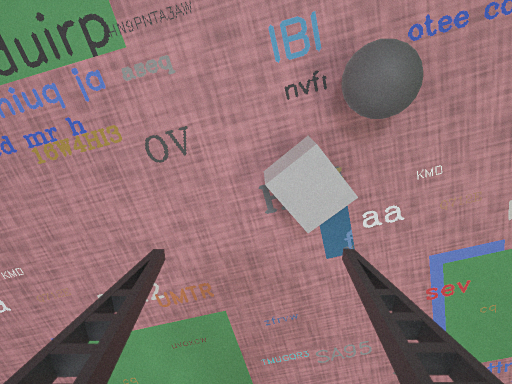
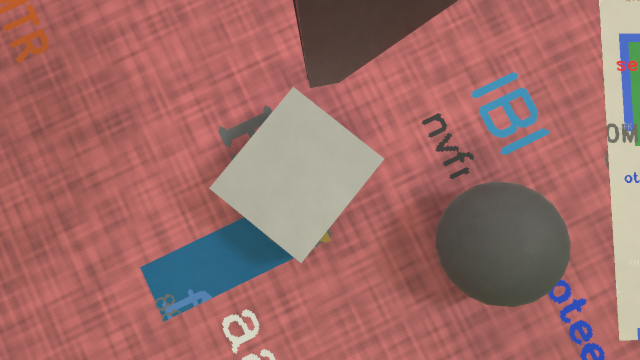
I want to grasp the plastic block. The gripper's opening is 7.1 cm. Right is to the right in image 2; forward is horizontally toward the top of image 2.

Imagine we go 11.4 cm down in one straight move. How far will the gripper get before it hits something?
About 10.1 cm
